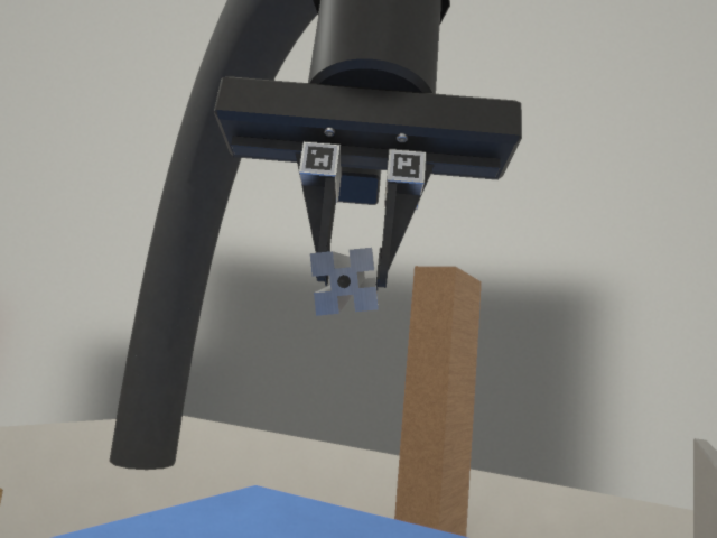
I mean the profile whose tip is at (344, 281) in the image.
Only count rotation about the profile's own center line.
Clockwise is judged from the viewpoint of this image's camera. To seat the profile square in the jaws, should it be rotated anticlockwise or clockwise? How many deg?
clockwise, 11.0°
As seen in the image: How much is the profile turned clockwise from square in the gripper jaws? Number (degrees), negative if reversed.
-11.0
